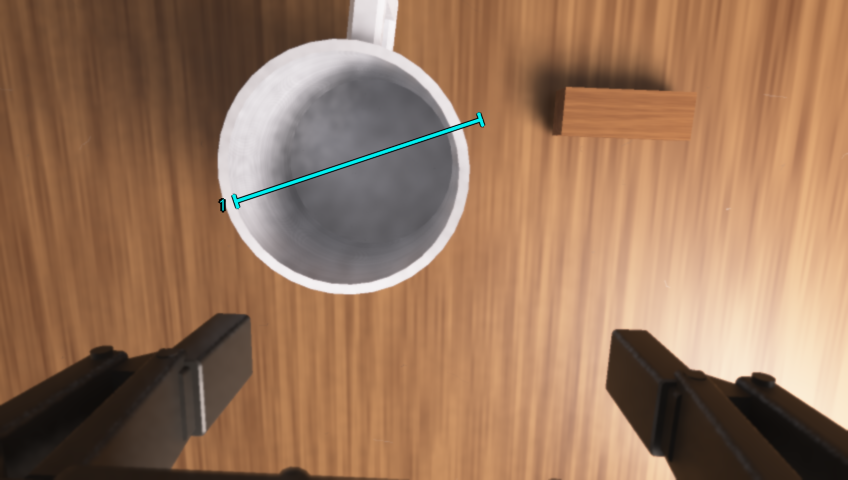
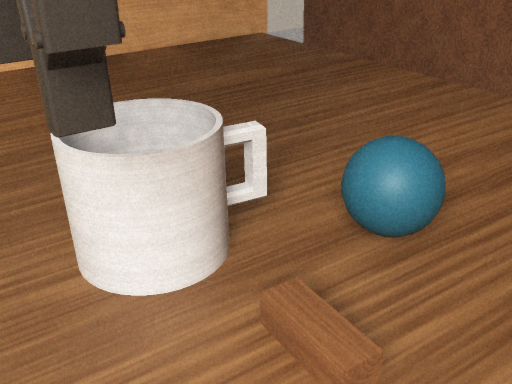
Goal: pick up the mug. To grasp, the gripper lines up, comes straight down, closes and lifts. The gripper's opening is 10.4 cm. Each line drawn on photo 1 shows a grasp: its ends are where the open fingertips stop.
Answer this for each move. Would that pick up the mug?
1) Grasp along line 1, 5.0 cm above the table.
Yes
